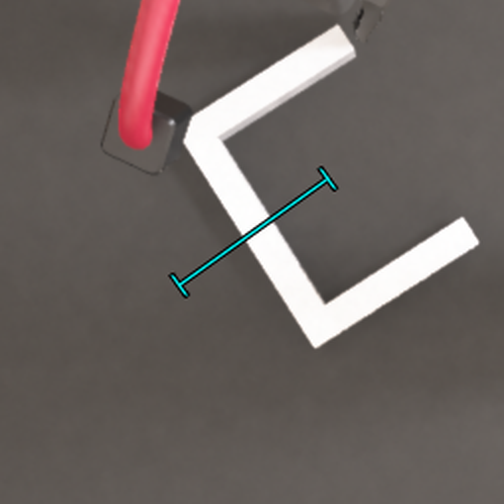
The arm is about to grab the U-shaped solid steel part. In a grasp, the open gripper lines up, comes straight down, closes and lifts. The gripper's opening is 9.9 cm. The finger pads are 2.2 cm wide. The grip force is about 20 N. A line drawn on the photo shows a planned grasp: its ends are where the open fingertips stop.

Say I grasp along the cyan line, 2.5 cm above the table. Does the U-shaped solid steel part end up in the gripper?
No.
